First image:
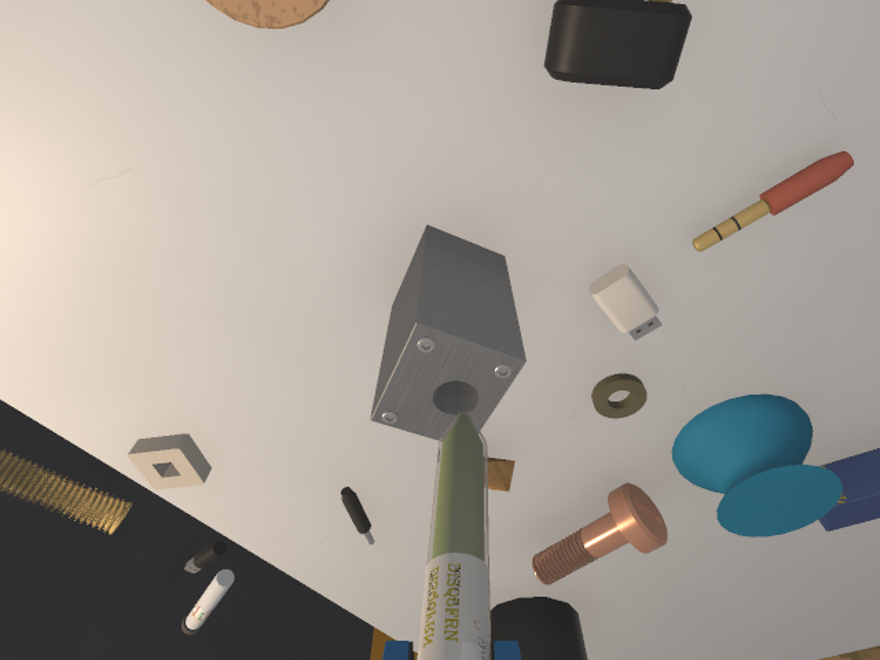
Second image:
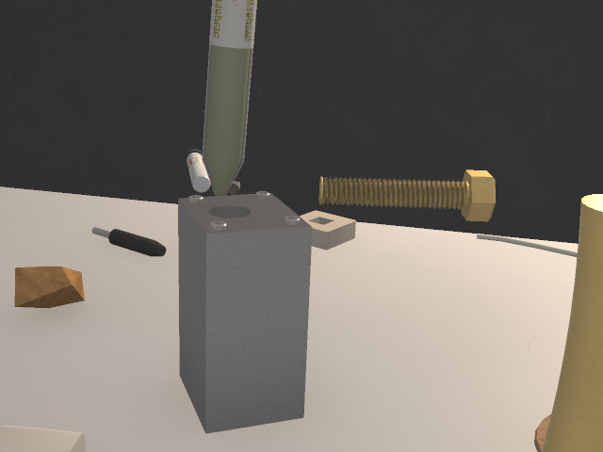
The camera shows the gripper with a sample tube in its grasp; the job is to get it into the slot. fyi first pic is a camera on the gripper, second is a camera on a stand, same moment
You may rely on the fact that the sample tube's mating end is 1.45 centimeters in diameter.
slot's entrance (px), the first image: x=455, y=398
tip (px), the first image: x=464, y=415
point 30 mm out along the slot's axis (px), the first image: x=456, y=473
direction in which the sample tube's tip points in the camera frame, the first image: [0.05, -0.53, 0.85]
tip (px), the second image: x=220, y=196
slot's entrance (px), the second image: x=229, y=211
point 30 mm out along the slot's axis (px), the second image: x=230, y=127
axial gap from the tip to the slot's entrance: 6 mm
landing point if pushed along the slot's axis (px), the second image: x=220, y=211
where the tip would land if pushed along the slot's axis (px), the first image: x=463, y=403
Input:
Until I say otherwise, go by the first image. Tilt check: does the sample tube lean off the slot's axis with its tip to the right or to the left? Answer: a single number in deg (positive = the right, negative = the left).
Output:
2.8
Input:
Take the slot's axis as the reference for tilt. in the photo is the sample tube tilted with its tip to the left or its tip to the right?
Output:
right
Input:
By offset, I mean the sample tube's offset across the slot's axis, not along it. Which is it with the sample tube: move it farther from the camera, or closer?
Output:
Move it closer to the camera, 2 mm.
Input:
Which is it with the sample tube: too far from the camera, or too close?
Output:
Too far from the camera, 2 mm.
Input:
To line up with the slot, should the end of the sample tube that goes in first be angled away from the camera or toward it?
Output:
toward
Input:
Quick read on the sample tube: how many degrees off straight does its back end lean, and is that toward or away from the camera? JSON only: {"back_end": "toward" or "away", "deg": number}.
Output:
{"back_end": "toward", "deg": 2.3}
